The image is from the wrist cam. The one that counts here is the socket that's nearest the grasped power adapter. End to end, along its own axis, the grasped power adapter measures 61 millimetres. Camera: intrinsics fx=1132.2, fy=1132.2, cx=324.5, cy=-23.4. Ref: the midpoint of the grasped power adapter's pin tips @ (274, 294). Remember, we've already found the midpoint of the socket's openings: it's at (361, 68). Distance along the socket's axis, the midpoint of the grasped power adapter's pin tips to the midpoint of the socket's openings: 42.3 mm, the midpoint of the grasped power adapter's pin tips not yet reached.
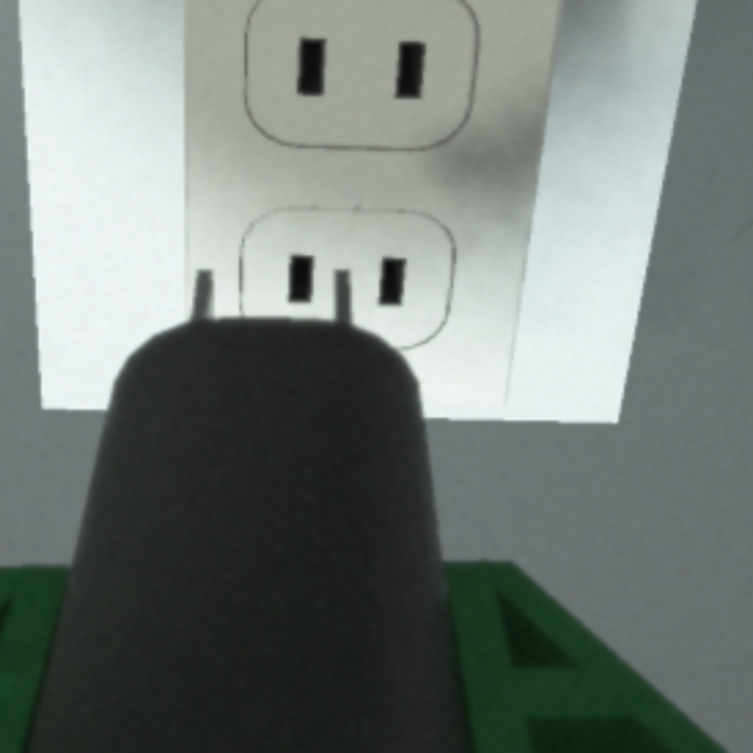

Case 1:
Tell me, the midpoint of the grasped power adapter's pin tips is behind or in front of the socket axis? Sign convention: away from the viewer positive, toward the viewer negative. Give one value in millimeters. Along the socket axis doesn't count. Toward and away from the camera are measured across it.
2
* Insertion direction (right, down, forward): [-0.02, -0.38, 0.93]
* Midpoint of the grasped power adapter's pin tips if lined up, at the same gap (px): (382, 273)
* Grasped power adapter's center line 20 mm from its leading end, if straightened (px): (267, 458)
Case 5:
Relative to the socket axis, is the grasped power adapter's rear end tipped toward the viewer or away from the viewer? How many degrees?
0°
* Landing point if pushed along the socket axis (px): (281, 85)
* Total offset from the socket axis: 10 mm
